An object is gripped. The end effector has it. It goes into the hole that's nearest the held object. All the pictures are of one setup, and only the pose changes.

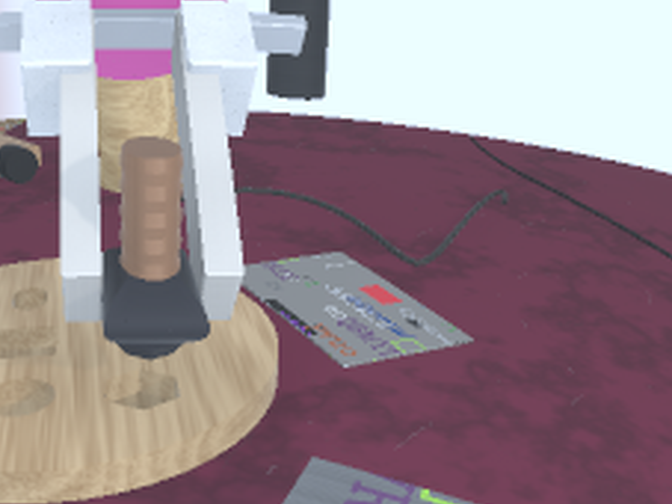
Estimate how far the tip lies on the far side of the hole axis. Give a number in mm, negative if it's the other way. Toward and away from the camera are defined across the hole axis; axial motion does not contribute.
0.6
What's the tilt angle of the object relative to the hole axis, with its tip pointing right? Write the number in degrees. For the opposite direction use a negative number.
-3
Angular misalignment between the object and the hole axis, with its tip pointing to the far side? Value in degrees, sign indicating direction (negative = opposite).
-1
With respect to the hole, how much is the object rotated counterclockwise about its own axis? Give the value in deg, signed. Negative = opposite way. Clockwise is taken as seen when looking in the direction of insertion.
0
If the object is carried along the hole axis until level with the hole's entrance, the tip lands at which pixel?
[150, 387]

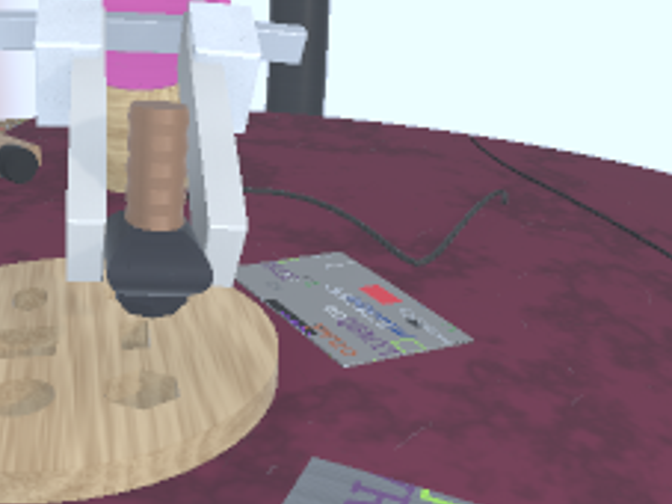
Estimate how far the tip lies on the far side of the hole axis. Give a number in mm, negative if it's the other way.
5.3
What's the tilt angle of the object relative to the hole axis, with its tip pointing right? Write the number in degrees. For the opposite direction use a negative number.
-5
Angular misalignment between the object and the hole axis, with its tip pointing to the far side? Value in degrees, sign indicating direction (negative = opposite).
-5
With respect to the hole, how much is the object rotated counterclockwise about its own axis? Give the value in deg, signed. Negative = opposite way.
0
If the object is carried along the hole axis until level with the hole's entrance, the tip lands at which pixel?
[152, 378]
